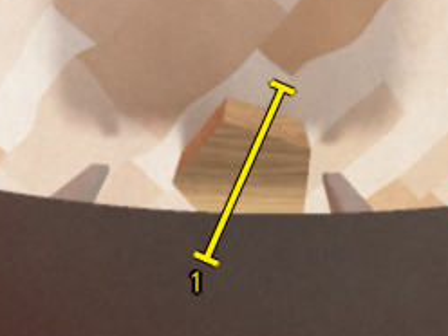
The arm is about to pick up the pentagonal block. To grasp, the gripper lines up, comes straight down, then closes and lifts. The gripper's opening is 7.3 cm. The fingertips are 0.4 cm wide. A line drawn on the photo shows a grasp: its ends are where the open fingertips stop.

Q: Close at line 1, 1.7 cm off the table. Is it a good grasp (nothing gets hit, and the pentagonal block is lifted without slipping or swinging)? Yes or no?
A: Yes
